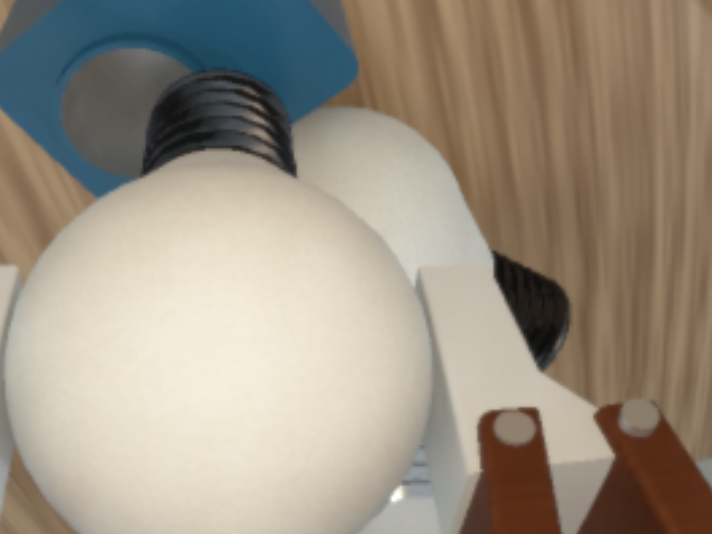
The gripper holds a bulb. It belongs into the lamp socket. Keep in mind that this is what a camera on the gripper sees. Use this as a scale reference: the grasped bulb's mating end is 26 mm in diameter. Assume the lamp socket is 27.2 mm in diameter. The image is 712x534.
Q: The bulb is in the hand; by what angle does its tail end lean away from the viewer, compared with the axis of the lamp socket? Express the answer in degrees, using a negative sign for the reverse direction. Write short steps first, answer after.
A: If it were straight, the bulb would be seen about 33° from end-on
It's seen about 33° from end-on
Its tail end leans 33 - 33 = 0°
Answer: 0
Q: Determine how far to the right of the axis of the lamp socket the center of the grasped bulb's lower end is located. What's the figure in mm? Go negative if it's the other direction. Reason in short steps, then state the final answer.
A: Leading end at (219, 128), lamp socket at (135, 116)
Gap along the axis ≈ 1.2 mm
Pushed straight in, it lands at (219, 125)
Its miss has a component of 84.1 px to the right
Scale that way ≈ 5.61 px/mm
Offset = 84.1 / 5.61 = 15.0 mm
Answer: 15.0
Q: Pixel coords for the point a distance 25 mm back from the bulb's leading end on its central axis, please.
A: (218, 215)
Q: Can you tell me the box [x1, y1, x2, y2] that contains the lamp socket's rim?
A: [60, 48, 211, 178]
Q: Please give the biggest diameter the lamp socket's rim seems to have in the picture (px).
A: 152
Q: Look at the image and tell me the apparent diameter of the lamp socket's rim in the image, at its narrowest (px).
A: 128
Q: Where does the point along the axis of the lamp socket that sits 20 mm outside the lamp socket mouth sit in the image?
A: (125, 181)
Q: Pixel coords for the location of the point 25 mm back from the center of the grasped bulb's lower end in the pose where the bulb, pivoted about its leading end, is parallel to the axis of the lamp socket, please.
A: (218, 215)
